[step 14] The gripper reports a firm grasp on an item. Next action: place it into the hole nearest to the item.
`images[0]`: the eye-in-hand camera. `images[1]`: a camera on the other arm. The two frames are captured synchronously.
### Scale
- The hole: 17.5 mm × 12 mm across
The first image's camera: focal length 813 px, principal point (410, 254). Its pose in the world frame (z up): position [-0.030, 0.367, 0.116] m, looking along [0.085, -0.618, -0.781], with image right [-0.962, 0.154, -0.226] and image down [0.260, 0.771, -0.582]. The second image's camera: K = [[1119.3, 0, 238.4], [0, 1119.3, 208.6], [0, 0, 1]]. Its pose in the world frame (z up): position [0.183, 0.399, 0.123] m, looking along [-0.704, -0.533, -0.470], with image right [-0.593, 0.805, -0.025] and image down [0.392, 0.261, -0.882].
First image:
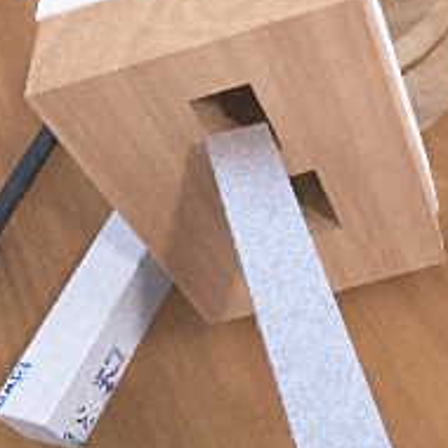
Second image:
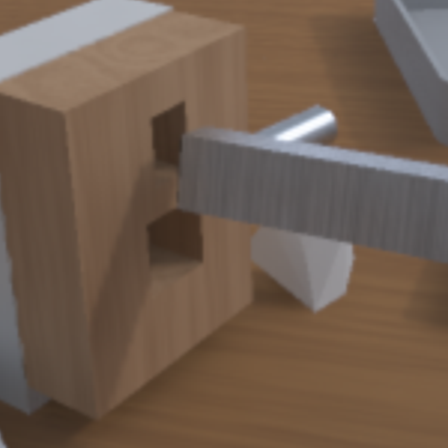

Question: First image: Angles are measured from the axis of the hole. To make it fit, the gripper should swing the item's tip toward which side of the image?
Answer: Right
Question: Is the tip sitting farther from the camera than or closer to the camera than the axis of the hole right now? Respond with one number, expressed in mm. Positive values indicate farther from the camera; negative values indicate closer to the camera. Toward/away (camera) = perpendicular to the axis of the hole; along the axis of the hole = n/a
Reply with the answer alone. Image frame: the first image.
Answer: +3.8
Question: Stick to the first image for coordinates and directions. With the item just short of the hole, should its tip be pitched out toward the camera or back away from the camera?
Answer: Out toward the camera
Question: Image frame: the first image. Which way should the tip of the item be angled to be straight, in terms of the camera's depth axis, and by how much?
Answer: Toward the camera, 4.1°
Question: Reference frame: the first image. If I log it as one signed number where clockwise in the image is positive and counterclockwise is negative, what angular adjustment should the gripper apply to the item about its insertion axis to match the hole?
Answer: -13.1°
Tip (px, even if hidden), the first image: (242, 160)
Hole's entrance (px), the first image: (237, 126)
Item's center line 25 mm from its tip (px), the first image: (273, 253)
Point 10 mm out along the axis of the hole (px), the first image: (238, 163)
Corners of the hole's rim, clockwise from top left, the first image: (187, 101), (249, 82), (283, 148), (226, 165)
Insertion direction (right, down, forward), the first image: [-0.15, -0.77, 0.62]
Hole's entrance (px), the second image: (170, 144)
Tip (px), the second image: (187, 166)
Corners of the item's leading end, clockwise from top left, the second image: (180, 137), (199, 130), (195, 193), (176, 202)
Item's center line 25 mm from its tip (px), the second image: (290, 185)
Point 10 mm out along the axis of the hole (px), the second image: (205, 154)
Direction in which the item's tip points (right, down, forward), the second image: [-0.91, -0.18, 0.38]
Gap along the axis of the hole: 5.4 mm
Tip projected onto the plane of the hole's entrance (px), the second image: (169, 160)
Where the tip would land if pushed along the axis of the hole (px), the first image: (241, 140)
